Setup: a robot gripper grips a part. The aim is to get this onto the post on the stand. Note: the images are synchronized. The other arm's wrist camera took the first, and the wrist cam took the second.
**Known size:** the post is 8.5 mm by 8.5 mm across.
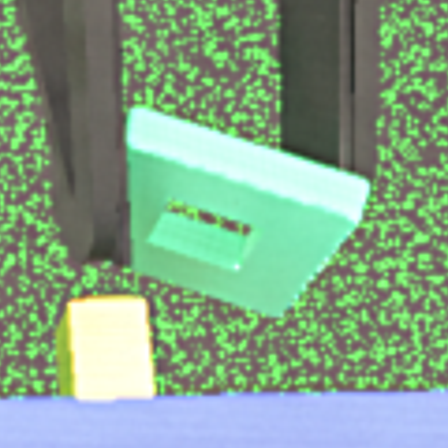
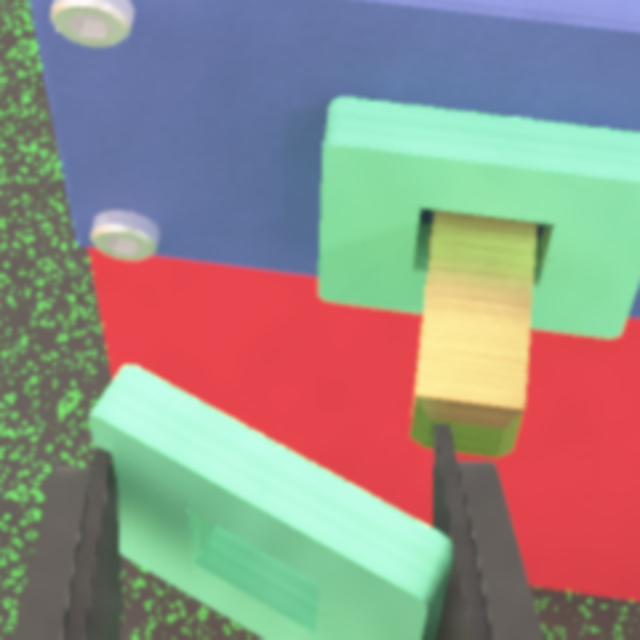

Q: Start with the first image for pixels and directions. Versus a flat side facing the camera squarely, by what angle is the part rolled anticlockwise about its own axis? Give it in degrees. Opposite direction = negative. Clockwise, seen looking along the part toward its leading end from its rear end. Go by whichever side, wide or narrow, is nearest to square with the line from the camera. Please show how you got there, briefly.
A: Across its leading end, its midline runs from [91, 198] to [318, 273]
Square to the camera, that would run from [89, 205] to [322, 267]
So it's rolled about 7° anticlockwise
So: +7
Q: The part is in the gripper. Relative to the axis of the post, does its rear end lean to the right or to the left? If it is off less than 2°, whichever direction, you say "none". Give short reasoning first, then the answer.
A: Leading end at [204, 236]
10 mm back along its center line: [228, 163]
If it were straight, that would be at [196, 160]
The difference has a component of 32.1 px to the right
At about 8.88 px/mm, that's 32.1 / 8.88 = 3.6 mm
Its rear end leans asin(3.6 / 10) = 21° that way, so its leading end points to the left
So: right
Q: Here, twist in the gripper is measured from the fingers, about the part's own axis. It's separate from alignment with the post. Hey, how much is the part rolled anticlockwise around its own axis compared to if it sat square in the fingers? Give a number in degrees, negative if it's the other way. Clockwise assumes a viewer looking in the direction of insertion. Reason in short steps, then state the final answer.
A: Across its leading end, its midline runs from [91, 198] to [318, 273]
Square in the fingers, that would run from [91, 198] to [317, 274]
So it's rolled about 1° clockwise
So: -1
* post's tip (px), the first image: [97, 306]
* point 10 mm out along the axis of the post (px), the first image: [90, 228]
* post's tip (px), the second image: [464, 438]
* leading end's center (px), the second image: [284, 520]
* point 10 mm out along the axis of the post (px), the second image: [453, 562]
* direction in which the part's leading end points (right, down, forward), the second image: [0.50, -0.68, 0.53]
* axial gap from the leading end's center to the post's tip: 8.7 mm
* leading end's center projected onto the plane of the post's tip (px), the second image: [300, 415]
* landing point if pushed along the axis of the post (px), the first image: [211, 303]
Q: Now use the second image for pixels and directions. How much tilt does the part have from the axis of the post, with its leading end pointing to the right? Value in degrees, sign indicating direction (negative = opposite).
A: +22
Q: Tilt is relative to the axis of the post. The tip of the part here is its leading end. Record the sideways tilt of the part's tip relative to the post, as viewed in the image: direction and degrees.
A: Right, 22°
